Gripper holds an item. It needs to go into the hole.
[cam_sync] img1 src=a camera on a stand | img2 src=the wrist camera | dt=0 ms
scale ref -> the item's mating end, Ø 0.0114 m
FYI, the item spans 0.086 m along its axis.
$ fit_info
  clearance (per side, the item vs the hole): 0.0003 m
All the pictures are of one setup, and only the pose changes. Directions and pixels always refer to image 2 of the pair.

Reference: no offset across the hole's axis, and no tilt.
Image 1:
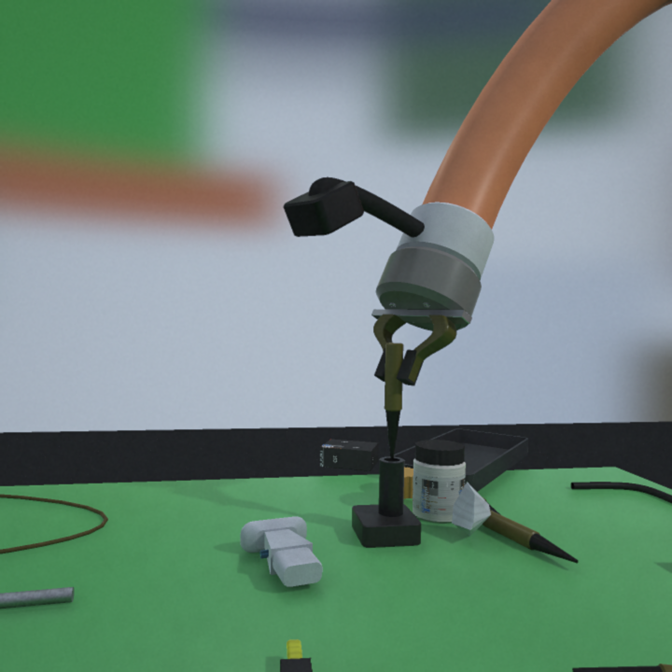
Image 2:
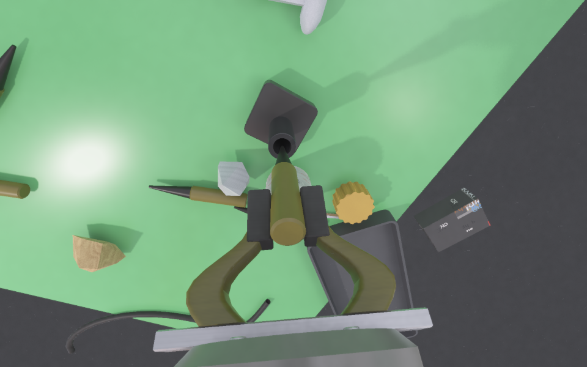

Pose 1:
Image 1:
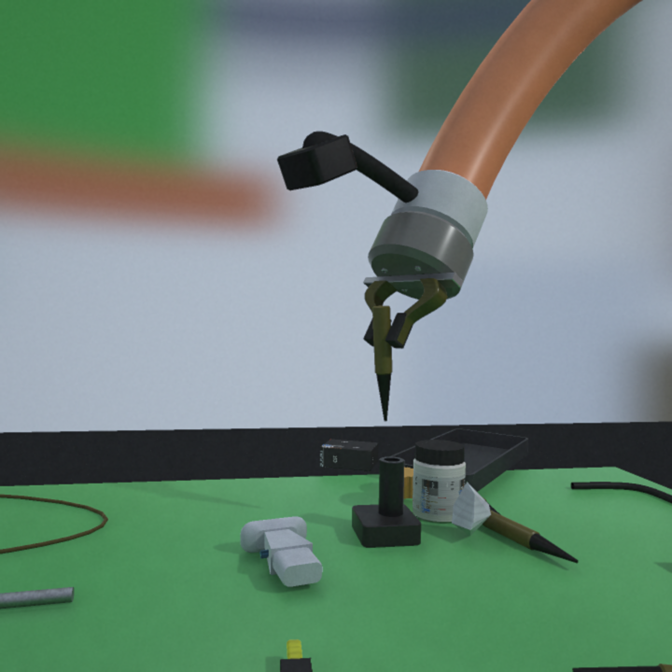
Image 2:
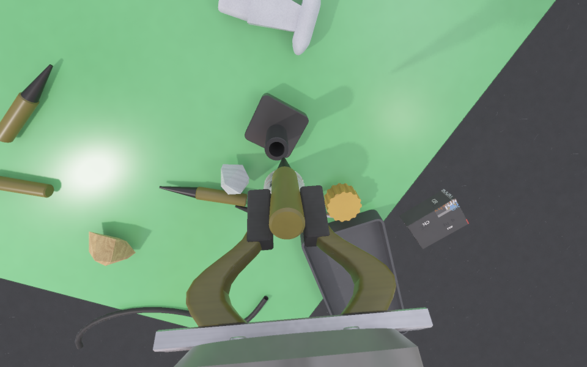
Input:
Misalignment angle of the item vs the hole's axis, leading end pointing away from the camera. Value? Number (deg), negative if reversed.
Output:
5
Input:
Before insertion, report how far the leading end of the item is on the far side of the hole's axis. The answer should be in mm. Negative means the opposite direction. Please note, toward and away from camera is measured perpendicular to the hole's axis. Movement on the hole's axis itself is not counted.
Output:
-3.1
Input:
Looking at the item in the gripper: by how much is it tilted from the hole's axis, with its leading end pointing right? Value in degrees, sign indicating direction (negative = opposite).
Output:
0
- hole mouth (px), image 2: (276, 149)
